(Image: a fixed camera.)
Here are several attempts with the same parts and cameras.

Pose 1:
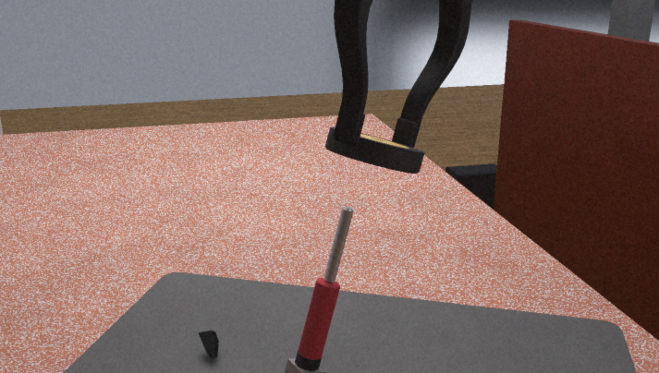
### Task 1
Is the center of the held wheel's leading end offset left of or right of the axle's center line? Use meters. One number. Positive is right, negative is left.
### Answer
0.0048
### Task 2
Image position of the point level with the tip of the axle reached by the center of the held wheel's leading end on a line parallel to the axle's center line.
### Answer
(357, 211)

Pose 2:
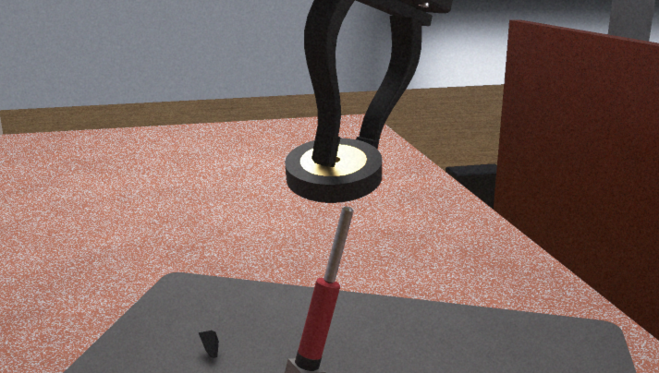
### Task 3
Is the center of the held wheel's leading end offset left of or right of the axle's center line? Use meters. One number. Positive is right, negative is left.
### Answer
-0.0103
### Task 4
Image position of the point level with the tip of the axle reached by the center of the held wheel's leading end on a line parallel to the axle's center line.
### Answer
(327, 202)

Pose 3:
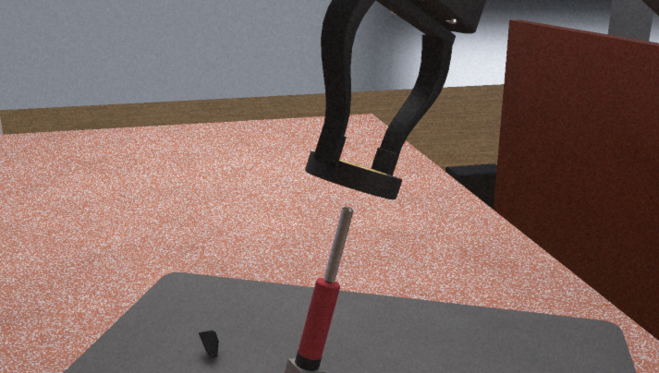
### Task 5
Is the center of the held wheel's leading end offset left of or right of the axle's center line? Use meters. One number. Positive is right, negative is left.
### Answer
-0.0020
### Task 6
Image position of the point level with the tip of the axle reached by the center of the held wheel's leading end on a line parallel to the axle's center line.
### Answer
(344, 206)

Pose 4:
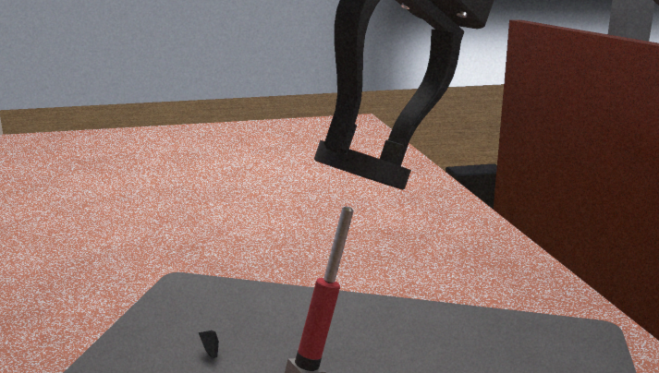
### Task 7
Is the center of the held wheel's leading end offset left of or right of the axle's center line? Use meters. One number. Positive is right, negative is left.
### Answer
0.0007
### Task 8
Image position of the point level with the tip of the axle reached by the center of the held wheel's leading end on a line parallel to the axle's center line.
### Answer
(350, 207)
